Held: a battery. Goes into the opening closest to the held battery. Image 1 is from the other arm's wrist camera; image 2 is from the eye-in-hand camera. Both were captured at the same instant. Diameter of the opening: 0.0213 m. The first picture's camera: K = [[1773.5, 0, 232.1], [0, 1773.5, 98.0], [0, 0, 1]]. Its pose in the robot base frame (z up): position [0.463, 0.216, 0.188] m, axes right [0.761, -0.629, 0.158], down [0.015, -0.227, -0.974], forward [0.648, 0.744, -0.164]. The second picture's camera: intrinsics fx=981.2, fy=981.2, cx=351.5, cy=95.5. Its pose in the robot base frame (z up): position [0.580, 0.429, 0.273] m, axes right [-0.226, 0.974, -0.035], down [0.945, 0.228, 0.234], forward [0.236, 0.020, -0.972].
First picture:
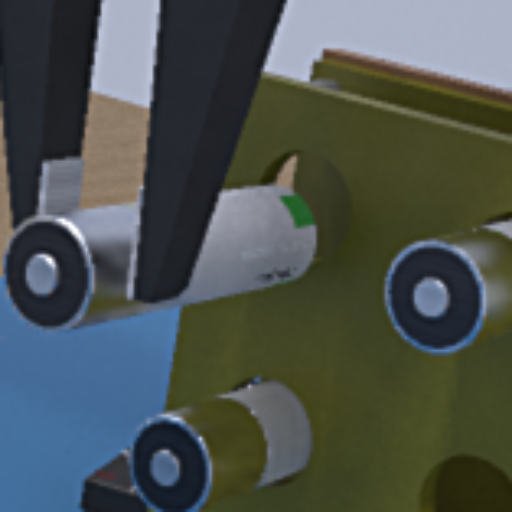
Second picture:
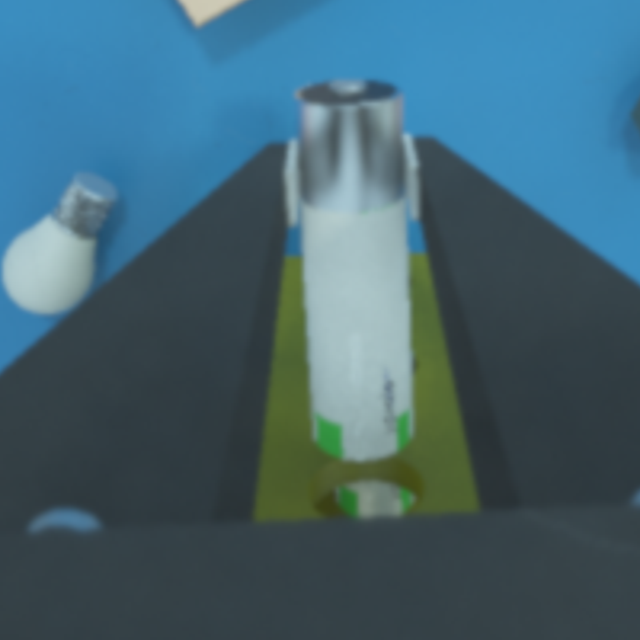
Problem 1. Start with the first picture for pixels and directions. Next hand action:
Move the battery 4.1 mm toward the top of the picture and 1.5 mm toward the viewer. Then guide it straight in.
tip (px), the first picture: [275, 234]
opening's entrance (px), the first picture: [303, 206]
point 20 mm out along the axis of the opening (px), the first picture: [243, 217]
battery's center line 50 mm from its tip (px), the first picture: [106, 263]
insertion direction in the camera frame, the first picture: [0.57, -0.05, 0.82]
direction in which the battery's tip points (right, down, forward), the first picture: [0.56, -0.03, 0.82]
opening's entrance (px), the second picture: [366, 488]
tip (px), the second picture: [363, 431]
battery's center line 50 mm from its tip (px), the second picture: [351, 175]
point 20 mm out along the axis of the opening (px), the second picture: [362, 389]
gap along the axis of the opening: 8.8 mm
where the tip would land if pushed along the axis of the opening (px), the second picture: [364, 473]
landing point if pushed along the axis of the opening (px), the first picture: [300, 229]
